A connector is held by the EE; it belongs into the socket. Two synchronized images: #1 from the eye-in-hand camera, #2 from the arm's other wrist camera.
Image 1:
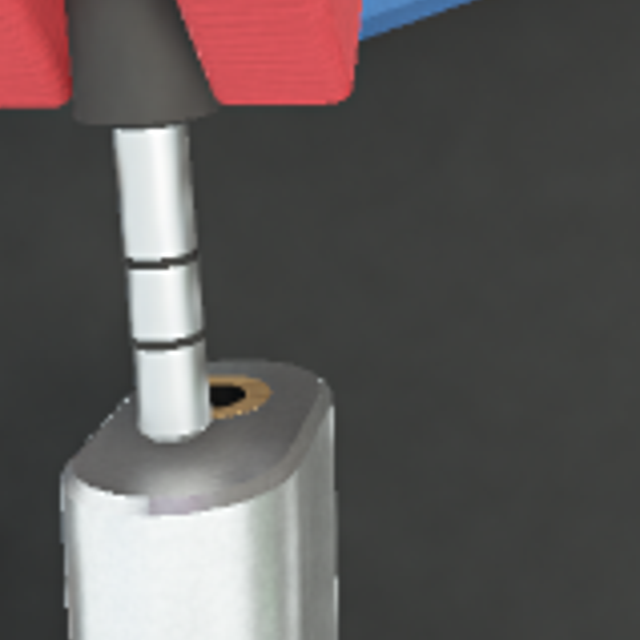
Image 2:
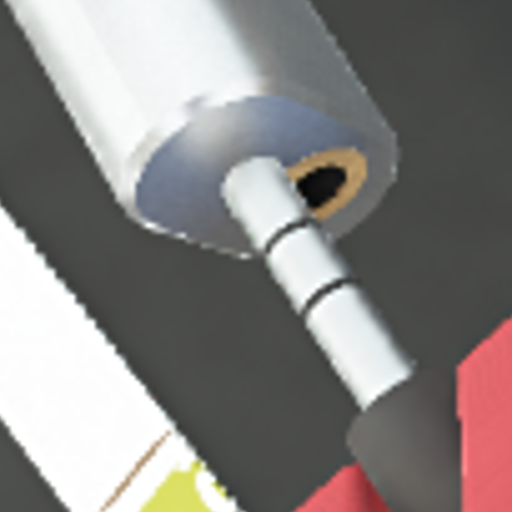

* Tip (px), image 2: [246, 172]
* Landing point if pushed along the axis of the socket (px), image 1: [177, 447]
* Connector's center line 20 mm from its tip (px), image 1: [158, 223]
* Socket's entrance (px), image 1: [210, 396]
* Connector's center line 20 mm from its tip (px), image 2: [349, 328]

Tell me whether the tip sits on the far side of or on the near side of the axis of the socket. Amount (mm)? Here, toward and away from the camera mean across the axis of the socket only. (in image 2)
Near side, 11.4 mm

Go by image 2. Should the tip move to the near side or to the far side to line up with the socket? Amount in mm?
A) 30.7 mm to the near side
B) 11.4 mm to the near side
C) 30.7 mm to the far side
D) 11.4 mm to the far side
D
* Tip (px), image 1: [176, 433]
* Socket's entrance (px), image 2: [315, 189]
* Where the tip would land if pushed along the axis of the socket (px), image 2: [240, 162]
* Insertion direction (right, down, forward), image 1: [-0.01, 0.98, 0.18]
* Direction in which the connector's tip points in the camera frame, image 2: [-0.54, -0.78, 0.32]
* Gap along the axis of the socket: 1.3 mm

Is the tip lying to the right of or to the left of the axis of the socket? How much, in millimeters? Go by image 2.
Left, 5.1 mm

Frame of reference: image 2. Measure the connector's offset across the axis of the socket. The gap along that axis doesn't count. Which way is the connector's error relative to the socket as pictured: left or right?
Left
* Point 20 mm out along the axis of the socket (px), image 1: [202, 204]
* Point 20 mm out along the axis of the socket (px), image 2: [408, 340]
